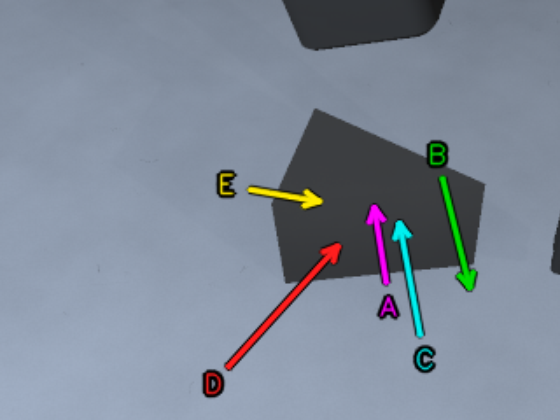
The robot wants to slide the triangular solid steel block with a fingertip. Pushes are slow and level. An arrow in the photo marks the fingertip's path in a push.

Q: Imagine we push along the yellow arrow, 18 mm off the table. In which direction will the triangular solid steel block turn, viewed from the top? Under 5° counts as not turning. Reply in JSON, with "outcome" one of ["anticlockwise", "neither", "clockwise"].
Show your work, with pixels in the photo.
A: The push goes from [250, 189] to [319, 201].
In the photo, it goes mostly right.
The center of mass is at [358, 206]. Projected to the push's height, it's at [358, 211].
The push's line passes through the center of mass.
Pushing right, through the center of mass, slides it with almost no turn.
Answer: {"outcome": "neither"}
